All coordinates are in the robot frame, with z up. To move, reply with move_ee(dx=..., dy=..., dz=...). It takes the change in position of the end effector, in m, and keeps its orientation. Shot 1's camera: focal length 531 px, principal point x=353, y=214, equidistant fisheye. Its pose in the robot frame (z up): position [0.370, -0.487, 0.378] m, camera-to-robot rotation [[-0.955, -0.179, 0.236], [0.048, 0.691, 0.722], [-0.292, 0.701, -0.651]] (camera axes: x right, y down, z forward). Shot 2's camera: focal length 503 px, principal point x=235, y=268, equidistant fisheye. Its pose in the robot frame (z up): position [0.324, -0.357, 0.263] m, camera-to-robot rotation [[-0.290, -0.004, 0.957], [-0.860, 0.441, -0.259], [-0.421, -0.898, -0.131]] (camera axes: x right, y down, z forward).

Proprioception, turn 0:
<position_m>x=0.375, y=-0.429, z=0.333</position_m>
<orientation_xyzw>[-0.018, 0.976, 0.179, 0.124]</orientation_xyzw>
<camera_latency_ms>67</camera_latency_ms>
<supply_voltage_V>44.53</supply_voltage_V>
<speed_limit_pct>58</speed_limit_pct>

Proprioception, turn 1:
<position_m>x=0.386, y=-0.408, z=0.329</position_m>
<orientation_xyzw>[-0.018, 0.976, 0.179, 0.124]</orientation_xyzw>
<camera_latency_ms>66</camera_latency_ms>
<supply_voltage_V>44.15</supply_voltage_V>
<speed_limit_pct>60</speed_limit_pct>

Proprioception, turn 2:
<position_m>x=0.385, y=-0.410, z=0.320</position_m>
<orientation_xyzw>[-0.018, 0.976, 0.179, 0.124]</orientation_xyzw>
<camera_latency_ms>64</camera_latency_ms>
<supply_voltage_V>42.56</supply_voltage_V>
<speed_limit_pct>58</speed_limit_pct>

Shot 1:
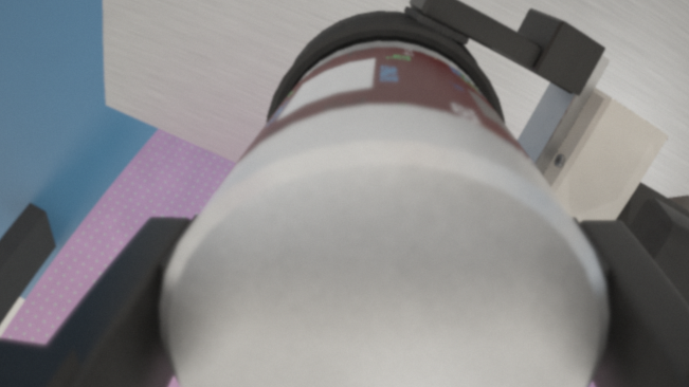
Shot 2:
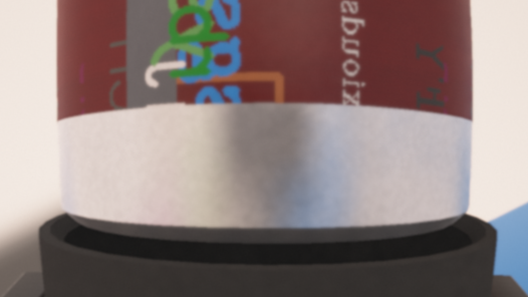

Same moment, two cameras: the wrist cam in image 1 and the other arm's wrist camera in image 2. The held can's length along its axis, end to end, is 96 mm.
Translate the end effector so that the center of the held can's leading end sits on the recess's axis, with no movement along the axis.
move_ee(dx=0.000, dy=-0.001, dz=0.000)

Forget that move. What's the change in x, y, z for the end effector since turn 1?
x=-0.001, y=-0.002, z=-0.009

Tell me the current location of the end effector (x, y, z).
x=0.385, y=-0.410, z=0.320

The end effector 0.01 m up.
move_ee(dx=0.000, dy=0.000, dz=0.010)

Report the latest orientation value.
[-0.018, 0.976, 0.179, 0.124]
